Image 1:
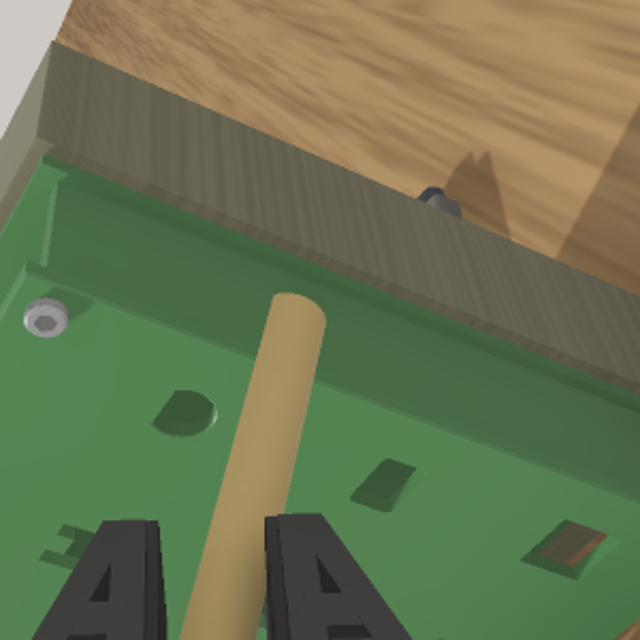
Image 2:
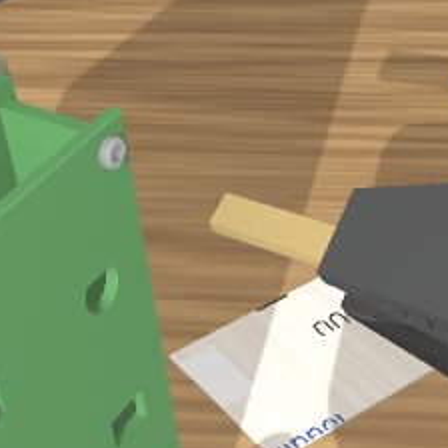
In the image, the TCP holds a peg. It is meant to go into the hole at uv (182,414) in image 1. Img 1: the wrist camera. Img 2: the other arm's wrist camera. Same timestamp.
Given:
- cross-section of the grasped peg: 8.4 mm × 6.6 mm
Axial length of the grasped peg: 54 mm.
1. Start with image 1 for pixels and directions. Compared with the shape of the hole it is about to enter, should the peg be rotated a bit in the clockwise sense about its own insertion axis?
Yes
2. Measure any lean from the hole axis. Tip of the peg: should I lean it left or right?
Left.
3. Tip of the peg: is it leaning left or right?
Right.
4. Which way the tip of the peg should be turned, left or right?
It should be turned to the left.
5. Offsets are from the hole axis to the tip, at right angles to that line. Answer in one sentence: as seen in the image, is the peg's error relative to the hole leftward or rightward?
Its error is rightward.
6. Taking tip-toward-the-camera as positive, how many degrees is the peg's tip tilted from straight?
5 degrees
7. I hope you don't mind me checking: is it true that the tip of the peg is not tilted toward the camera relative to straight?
No
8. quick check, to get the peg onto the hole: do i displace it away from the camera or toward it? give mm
away from the camera, 26 mm
